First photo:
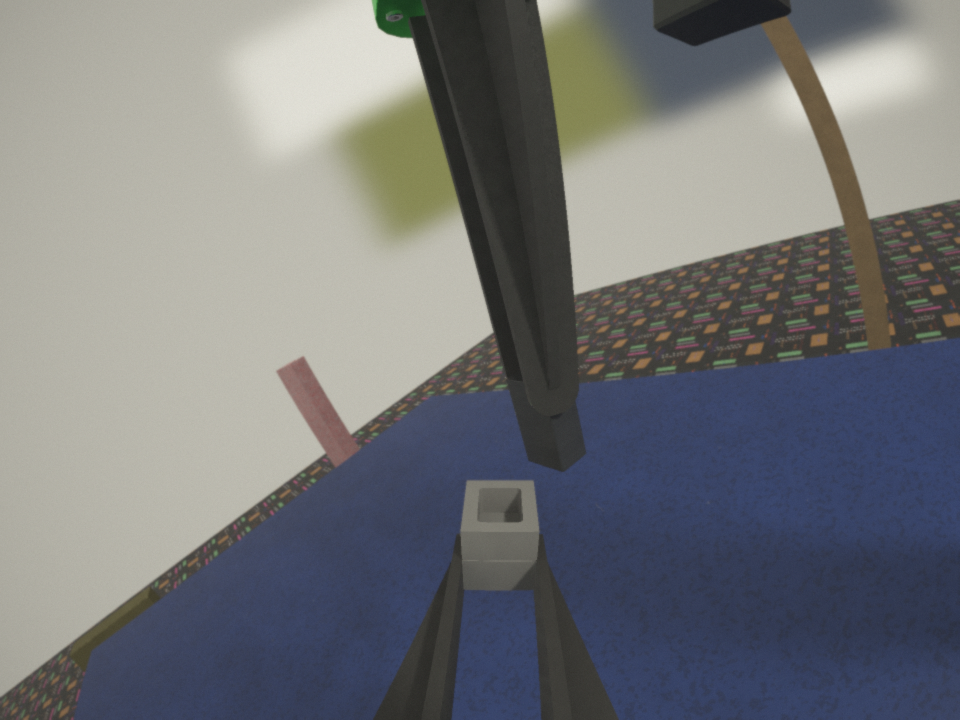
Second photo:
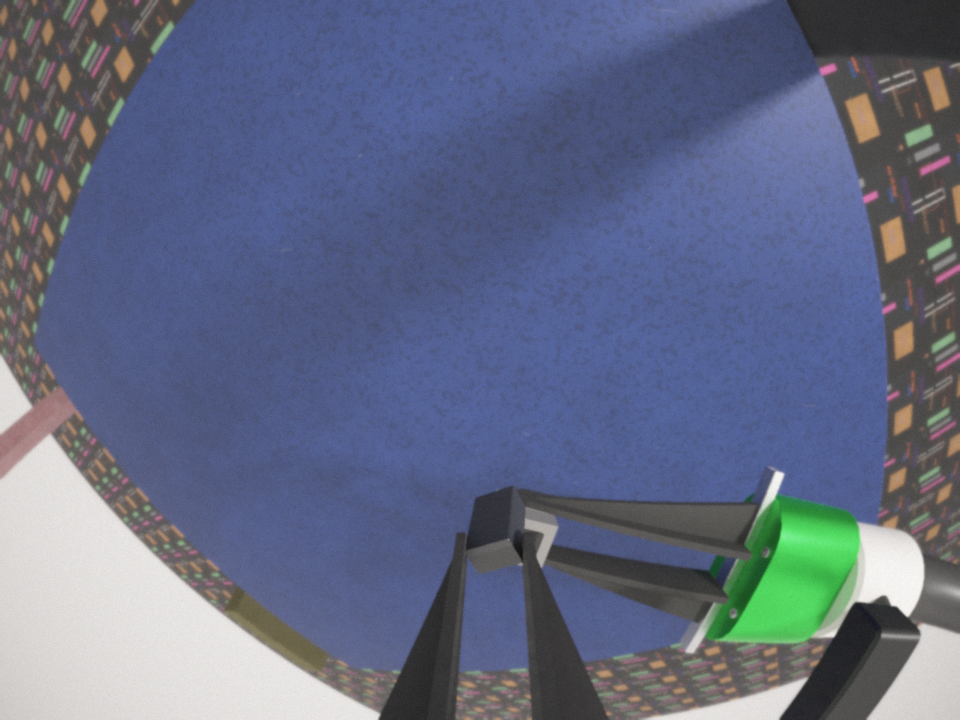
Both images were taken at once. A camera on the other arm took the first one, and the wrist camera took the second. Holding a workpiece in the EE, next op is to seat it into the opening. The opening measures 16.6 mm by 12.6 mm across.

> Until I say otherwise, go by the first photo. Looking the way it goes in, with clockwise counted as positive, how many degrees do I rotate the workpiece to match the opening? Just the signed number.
+41

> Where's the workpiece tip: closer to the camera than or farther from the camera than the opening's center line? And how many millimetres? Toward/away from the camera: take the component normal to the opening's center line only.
farther, 14.7 mm

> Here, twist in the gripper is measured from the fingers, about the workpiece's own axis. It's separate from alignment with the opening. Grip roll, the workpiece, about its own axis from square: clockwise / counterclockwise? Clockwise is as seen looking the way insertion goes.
counterclockwise

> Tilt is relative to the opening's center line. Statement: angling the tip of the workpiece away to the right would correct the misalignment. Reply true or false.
false

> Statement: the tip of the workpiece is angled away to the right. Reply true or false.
true
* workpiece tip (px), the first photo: (557, 457)
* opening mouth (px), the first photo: (500, 504)
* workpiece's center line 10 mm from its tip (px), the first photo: (550, 429)
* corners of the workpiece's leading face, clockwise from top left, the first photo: (527, 461), (551, 443), (587, 453), (563, 472)
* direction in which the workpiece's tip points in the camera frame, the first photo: [0.27, 0.92, 0.27]
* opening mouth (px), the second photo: (519, 541)
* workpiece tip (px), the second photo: (500, 502)
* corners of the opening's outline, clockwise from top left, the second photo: (504, 523), (545, 533), (534, 559), (494, 550)
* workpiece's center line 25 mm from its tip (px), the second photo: (494, 550)
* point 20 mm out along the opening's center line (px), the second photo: (522, 568)
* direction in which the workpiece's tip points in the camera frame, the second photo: [0.12, -0.32, 0.94]
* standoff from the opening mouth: 7.7 mm
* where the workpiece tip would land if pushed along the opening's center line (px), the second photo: (500, 494)
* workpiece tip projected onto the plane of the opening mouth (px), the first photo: (555, 478)

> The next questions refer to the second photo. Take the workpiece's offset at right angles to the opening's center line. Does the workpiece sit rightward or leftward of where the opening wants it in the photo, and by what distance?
Leftward, 5.8 mm

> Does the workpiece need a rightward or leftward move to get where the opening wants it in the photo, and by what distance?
Rightward, 5.8 mm
